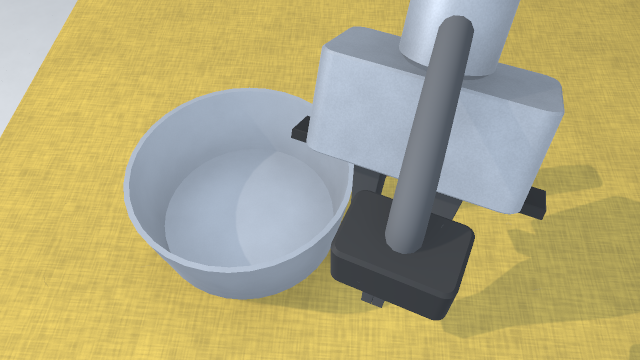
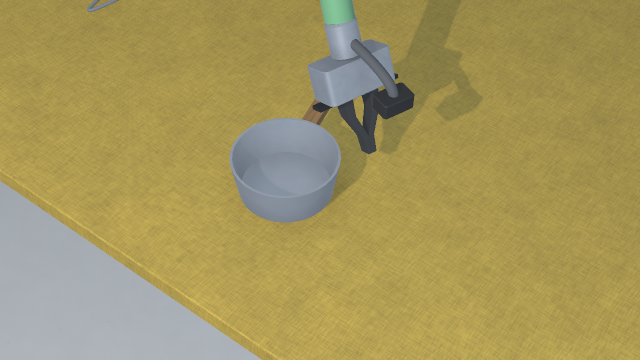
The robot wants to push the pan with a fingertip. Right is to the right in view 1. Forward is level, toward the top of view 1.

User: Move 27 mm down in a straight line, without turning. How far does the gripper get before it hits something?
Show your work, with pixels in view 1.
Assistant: Path of the gripper's tip: [375, 293] to [371, 311]
Height above the table: 44 mm to 17 mm
Nothing is in the way.
Answer: All the way
